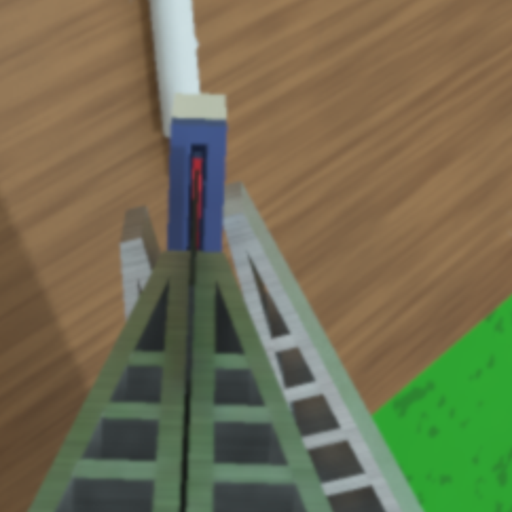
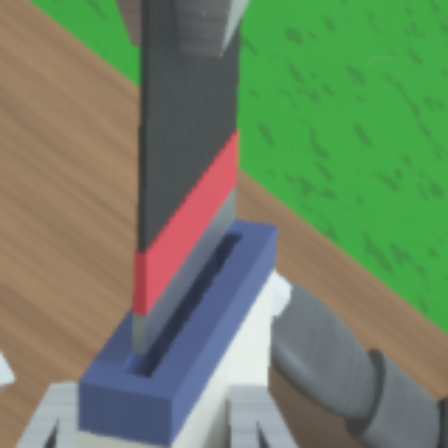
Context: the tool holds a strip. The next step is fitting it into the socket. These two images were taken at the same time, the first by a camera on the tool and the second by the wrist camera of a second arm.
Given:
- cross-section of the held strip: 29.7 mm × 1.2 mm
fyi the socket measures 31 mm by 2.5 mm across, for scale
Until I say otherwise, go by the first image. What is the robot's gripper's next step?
It's lined up and straight, so guide it straight in.

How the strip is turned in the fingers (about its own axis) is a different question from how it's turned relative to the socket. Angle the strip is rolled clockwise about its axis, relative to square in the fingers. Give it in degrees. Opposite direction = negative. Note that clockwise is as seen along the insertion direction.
0

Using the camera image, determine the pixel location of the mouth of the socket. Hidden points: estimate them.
[194, 240]

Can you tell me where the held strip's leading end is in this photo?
[194, 243]

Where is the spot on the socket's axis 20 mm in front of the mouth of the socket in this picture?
[193, 285]

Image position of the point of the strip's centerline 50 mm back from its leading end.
[188, 382]

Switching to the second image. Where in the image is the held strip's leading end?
[187, 280]

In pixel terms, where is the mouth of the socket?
[187, 296]

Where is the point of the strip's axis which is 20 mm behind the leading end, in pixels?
[194, 84]

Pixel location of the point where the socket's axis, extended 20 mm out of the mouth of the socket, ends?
[194, 101]

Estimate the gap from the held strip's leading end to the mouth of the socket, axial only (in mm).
1.7 mm

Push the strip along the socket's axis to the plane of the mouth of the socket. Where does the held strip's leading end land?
[186, 296]

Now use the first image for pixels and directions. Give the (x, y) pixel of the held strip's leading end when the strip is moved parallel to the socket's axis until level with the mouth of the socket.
[194, 240]
